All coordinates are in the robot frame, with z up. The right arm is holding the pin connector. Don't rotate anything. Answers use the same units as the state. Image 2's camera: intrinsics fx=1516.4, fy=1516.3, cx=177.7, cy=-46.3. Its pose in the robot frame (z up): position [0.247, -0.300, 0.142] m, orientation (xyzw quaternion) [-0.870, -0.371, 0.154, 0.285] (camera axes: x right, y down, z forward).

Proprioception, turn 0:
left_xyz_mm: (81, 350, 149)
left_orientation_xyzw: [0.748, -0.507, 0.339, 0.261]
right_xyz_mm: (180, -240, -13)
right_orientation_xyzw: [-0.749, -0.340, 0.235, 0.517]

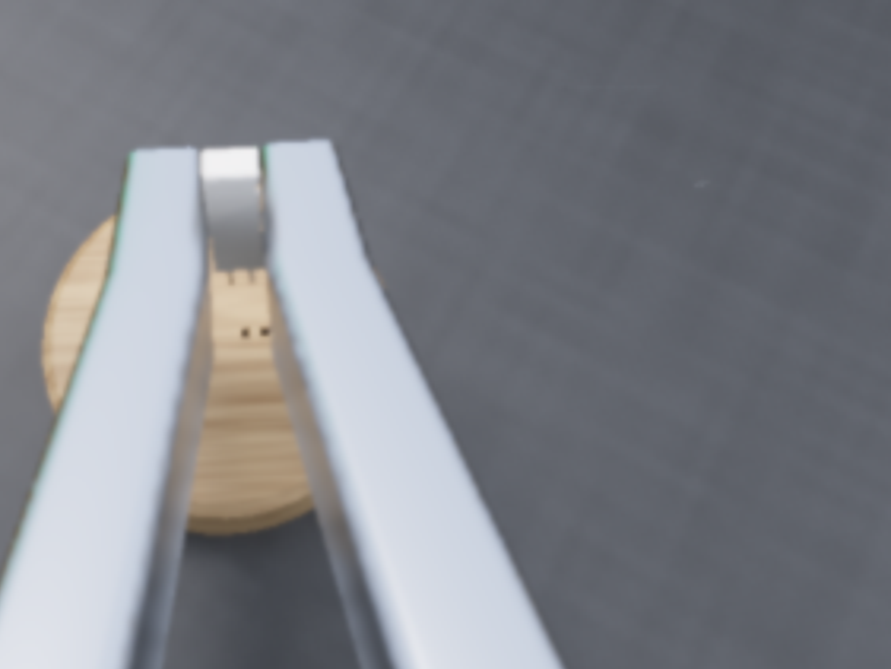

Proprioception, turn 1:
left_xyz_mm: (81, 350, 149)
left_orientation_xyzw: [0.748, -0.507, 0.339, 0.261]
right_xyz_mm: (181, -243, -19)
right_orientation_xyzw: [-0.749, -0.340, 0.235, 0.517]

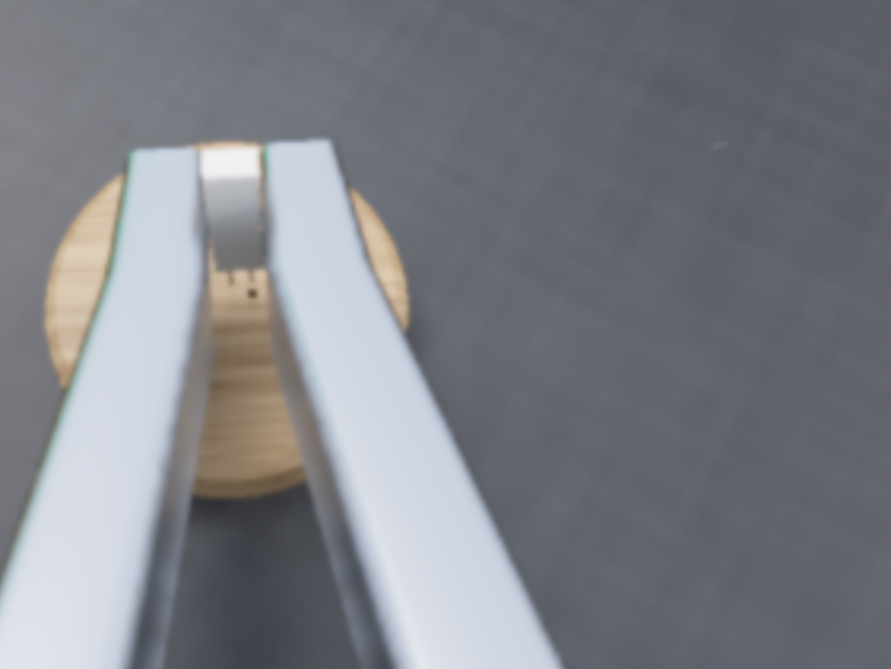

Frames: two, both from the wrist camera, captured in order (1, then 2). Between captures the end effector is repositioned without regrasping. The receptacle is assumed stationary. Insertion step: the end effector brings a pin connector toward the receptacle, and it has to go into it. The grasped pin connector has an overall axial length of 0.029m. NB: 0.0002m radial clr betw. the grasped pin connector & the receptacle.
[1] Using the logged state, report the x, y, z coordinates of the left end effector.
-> (81, 350, 149)

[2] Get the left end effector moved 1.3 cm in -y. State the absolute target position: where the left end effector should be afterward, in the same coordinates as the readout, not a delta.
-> (81, 337, 149)

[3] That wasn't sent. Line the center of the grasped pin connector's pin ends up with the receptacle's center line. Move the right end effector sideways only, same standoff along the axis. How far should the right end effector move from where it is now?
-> (2, 2, 0)

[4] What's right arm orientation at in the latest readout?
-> [-0.749, -0.340, 0.235, 0.517]
